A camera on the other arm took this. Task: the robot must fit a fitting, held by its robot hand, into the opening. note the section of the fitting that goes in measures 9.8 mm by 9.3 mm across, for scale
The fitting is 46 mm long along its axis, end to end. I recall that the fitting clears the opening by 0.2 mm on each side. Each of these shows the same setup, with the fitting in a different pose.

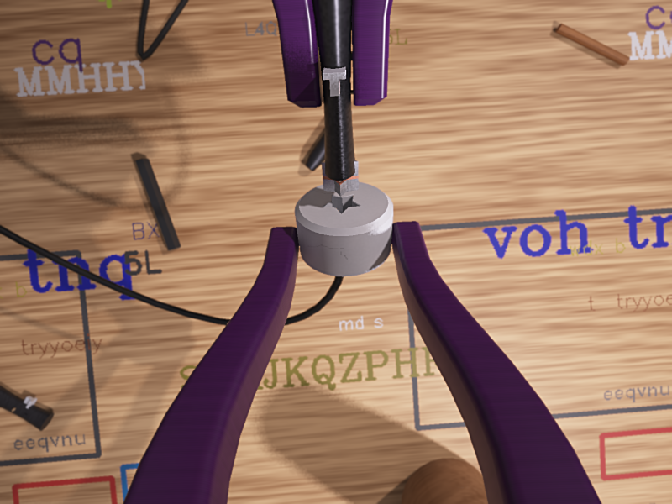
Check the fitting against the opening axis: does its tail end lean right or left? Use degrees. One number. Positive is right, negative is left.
0

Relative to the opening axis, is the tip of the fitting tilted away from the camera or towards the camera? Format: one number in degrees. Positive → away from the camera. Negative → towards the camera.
0
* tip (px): (341, 187)
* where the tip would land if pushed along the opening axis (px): (341, 202)

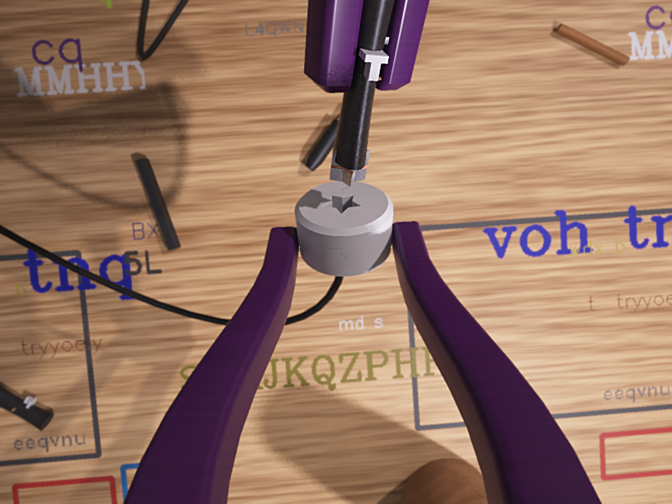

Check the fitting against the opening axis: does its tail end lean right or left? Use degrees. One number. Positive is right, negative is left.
10

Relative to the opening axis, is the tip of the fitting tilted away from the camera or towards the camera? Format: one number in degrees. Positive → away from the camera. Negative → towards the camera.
2
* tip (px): (345, 177)
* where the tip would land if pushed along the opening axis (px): (346, 207)

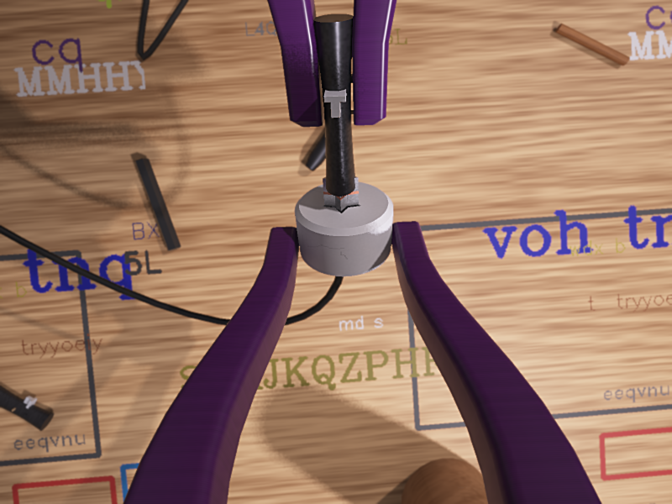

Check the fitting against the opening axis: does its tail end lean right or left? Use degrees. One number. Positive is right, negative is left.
0

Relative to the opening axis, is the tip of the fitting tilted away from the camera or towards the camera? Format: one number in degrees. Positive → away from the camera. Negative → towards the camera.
0
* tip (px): (341, 202)
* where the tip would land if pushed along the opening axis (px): (341, 202)

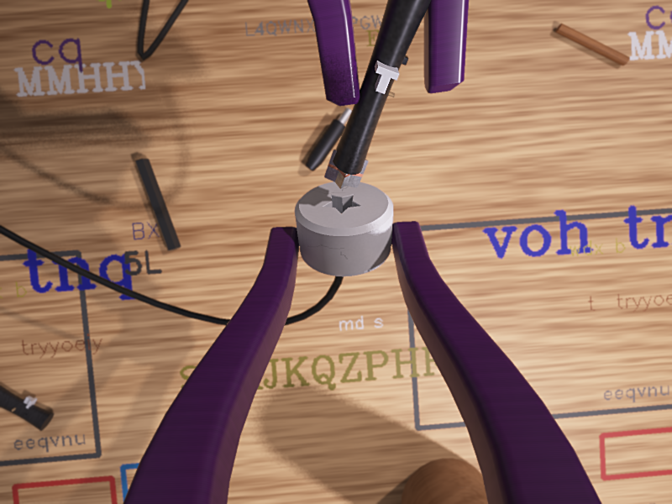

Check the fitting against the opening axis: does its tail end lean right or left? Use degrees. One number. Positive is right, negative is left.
21

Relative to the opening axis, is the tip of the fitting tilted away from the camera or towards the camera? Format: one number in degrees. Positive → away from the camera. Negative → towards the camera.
2
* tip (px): (340, 180)
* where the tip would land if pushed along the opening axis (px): (341, 202)
